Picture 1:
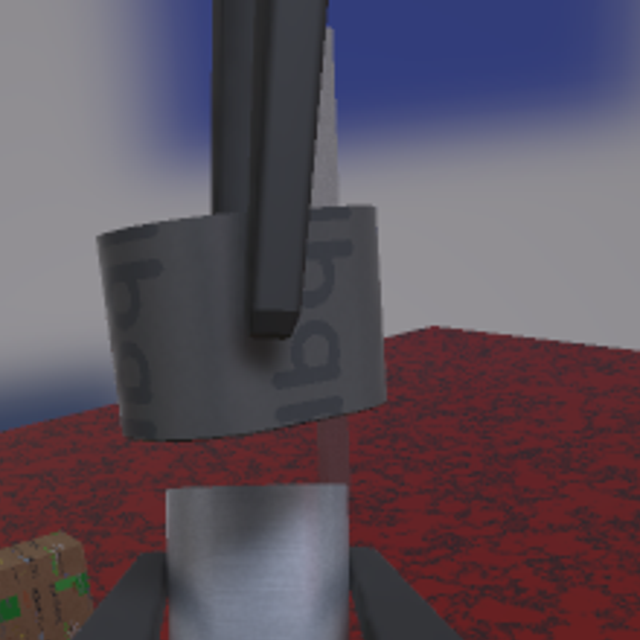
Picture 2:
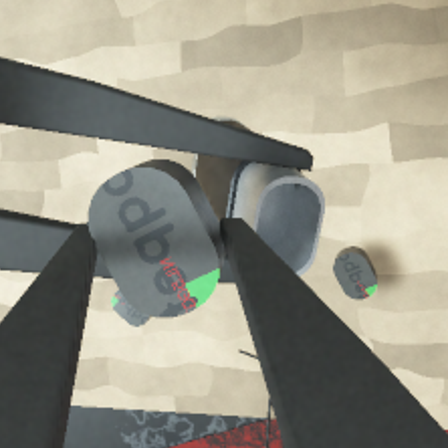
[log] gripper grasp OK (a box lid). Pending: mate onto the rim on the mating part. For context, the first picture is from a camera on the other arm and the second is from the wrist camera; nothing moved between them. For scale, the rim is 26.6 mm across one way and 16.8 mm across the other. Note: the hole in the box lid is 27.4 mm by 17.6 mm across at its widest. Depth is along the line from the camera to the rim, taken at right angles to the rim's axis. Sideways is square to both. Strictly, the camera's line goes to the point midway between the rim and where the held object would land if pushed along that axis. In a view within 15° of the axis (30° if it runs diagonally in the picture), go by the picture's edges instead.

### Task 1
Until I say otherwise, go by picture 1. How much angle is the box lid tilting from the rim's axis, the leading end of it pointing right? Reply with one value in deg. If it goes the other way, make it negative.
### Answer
+4
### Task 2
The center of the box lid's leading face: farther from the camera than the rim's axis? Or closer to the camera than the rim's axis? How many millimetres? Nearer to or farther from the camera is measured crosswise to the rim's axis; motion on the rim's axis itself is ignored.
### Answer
29.7 mm closer
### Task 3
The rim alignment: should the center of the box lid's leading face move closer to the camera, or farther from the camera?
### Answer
Farther
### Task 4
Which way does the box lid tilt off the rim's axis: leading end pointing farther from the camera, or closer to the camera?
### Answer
Farther
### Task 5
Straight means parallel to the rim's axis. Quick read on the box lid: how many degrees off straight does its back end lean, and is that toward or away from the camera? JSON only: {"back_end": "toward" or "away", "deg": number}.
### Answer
{"back_end": "toward", "deg": 14}
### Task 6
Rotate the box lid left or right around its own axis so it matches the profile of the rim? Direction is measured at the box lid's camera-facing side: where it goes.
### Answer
Left
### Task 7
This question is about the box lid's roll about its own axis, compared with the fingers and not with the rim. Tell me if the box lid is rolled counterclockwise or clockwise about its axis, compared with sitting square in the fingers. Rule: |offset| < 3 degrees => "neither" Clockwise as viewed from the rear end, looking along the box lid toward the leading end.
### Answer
Counterclockwise
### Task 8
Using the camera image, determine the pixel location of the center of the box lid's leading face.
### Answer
(256, 418)
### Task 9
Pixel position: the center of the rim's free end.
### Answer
(256, 488)
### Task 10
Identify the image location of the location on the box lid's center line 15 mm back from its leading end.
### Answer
(243, 281)
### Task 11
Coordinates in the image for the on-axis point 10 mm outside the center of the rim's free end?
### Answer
(254, 420)
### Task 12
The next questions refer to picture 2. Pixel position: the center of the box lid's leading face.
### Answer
(168, 225)
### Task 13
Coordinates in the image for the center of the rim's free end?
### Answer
(286, 229)
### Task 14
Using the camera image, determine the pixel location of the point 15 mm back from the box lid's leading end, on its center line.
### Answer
(157, 238)
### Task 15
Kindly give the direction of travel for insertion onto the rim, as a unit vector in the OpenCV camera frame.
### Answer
[-0.02, -0.30, 0.95]
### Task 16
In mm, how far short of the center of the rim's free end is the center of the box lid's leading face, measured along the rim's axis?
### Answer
6.4 mm
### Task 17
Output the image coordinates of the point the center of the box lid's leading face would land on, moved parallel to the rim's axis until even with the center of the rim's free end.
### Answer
(166, 218)
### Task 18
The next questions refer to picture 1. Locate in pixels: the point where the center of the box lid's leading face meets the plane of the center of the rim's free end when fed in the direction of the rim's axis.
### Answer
(257, 474)
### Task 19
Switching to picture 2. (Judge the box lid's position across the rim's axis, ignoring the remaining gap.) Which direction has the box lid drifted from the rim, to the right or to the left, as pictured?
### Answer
It has drifted to the left.
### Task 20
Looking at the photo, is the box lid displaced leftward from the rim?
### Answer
Yes
